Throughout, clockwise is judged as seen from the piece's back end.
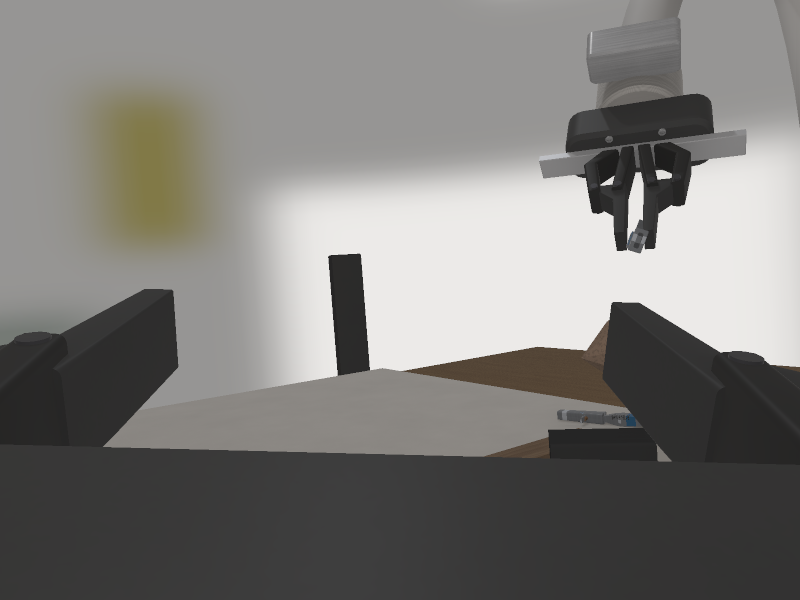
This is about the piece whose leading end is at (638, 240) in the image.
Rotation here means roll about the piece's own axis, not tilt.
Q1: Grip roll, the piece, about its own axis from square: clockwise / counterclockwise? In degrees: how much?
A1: 22° counterclockwise
